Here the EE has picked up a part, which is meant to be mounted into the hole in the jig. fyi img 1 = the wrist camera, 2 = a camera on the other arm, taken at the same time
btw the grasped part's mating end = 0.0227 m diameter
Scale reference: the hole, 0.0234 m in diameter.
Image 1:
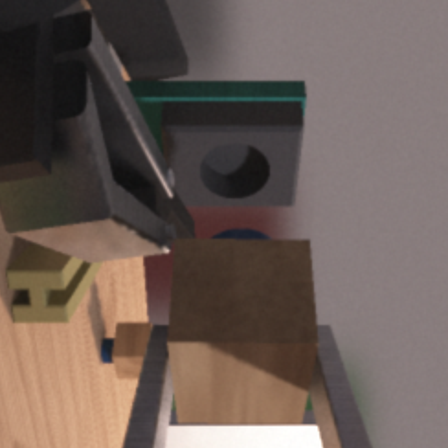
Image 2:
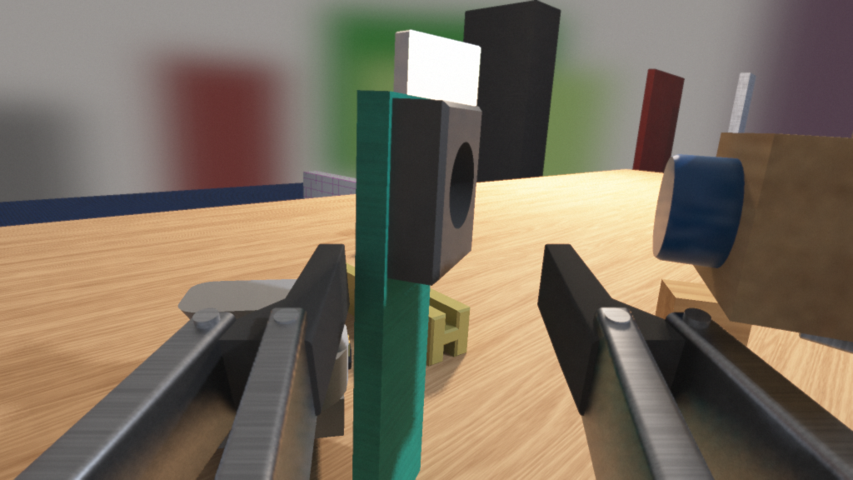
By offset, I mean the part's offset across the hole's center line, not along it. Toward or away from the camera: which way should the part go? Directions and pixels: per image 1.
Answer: Away from the camera

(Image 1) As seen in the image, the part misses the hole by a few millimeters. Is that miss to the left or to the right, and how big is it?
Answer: To the right, 1.4 mm

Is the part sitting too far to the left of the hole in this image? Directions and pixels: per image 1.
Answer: No

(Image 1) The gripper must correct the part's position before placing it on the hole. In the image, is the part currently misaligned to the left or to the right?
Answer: To the right
